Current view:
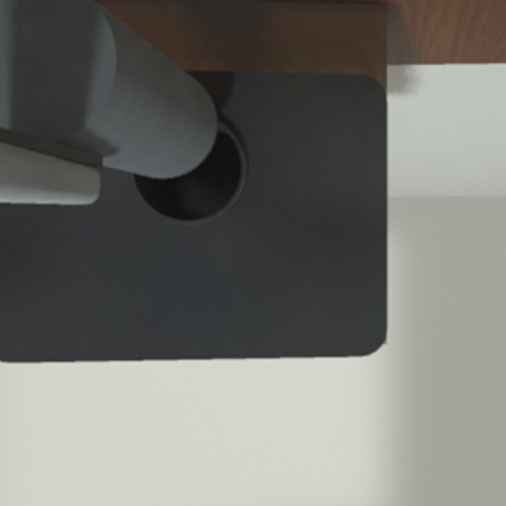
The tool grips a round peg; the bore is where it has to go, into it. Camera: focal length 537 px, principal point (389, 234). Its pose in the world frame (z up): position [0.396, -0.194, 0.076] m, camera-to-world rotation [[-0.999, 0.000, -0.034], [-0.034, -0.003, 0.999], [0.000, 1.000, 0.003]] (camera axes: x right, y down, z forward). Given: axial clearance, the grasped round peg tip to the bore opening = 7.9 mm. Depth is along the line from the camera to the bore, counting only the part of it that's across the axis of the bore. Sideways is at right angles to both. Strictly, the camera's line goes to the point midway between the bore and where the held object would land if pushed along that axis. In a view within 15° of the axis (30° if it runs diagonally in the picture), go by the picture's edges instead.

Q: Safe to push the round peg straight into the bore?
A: Not yet. Tilt the round peg's tail end 4° towards the camera, pivoting on its tip. Shift the round peg 7.5 mm down in the image and 8.3 mm towards the camera. Then push it straight in.
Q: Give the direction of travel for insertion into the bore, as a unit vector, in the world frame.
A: [0.04, 1.00, 0.00]
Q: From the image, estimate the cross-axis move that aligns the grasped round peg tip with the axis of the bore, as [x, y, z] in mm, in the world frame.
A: [-4.0, 0.2, 10.5]
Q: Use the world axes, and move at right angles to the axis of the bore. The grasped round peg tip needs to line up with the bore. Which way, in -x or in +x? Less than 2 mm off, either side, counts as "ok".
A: -x
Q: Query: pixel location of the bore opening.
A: (187, 167)
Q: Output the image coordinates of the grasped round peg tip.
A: (162, 123)
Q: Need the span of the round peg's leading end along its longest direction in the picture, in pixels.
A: 109
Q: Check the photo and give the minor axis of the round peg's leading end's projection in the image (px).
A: 108
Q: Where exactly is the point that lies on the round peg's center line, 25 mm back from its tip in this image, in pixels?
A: (113, 99)
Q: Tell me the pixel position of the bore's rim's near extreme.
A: (235, 191)
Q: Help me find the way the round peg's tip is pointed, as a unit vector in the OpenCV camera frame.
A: [0.00, 0.00, 1.00]
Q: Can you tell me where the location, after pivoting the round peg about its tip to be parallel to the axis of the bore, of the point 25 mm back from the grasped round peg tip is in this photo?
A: (122, 99)
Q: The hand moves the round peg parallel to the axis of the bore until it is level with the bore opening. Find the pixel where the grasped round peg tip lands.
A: (172, 129)
